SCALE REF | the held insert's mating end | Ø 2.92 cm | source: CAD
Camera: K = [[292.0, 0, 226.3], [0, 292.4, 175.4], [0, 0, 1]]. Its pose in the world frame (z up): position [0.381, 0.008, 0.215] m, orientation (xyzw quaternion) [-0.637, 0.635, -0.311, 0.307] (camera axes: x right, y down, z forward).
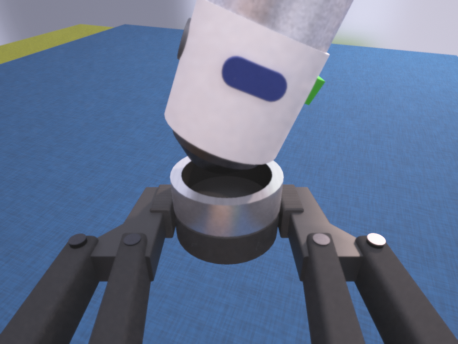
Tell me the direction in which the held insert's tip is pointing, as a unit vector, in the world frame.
[-0.12, 0.35, -0.93]
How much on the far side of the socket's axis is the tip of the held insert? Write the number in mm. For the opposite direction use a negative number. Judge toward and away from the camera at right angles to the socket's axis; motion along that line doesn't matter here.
0.5
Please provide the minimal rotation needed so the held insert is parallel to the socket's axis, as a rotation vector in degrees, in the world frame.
[-21, 0, 3]
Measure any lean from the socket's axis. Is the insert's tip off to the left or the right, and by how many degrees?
The left, 21°
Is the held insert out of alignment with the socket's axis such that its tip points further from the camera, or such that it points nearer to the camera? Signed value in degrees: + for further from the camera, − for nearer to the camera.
1
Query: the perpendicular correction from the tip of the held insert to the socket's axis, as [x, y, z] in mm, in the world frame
[-0.3, -5.0, 0.1]
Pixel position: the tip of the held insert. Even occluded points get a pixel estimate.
(211, 159)
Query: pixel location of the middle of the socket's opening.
(226, 172)
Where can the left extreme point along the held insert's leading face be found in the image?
(186, 151)
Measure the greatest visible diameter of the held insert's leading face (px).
51 px
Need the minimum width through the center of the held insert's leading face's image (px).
23 px
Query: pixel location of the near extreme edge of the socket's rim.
(228, 198)
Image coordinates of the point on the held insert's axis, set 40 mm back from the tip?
(262, 30)
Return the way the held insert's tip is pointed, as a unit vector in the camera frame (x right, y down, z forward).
[-0.36, 0.80, 0.48]
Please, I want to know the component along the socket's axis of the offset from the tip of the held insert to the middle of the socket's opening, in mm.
4.7 mm
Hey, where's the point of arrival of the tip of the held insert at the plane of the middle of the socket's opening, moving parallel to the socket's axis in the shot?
(211, 171)
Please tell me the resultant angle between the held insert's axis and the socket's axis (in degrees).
21 degrees
